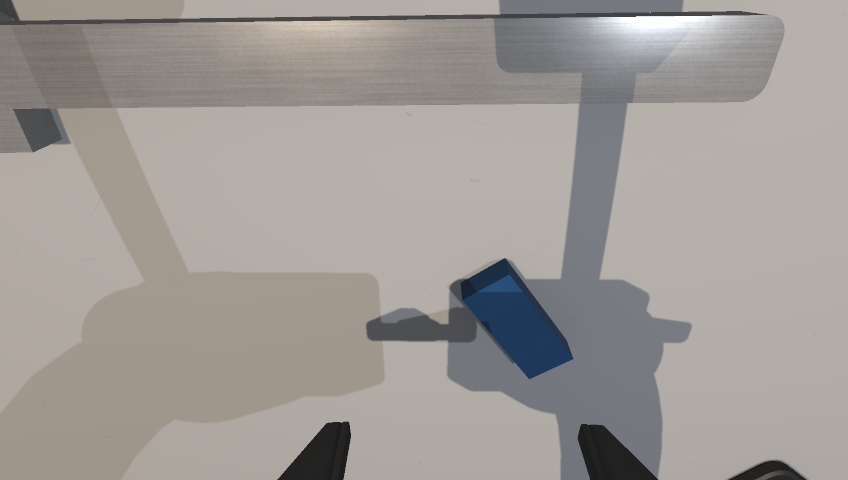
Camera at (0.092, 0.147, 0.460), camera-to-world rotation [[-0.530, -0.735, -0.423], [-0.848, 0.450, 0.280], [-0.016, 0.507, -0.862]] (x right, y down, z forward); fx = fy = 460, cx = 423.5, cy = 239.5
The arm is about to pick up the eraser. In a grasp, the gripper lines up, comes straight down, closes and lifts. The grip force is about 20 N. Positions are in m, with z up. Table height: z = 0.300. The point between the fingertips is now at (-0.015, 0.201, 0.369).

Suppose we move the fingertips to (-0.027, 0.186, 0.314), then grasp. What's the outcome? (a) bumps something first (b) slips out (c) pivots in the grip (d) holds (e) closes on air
e

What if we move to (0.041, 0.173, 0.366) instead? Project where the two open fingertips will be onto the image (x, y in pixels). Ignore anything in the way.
(307, 248) and (595, 249)

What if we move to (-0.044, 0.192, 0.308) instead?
(428, 340) and (586, 341)

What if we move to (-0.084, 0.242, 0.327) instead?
(382, 463) and (529, 464)
